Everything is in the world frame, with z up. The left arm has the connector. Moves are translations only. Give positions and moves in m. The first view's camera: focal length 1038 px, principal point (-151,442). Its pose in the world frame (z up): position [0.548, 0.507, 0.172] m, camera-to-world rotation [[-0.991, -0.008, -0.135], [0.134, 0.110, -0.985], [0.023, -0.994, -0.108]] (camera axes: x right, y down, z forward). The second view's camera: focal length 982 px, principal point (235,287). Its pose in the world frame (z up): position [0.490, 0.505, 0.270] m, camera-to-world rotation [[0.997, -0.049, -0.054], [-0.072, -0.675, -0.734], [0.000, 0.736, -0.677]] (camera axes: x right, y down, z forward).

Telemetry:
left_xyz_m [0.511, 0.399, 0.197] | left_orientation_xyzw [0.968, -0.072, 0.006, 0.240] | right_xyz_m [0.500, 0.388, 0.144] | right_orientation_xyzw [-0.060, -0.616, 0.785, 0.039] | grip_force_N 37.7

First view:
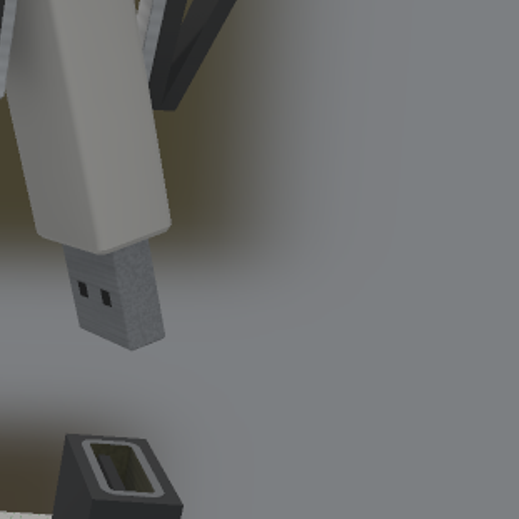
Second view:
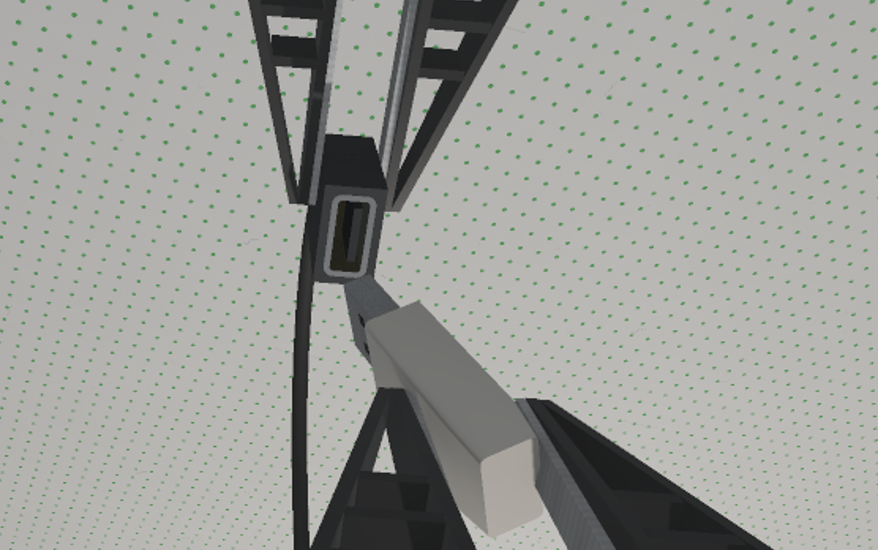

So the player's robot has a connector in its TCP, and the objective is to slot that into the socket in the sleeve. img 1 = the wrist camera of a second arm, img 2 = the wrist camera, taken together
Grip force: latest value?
37.7 N

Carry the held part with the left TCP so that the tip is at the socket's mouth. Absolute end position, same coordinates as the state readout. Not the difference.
[0.510, 0.399, 0.182]

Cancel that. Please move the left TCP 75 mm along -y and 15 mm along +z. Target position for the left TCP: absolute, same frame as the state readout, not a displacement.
[0.511, 0.324, 0.212]
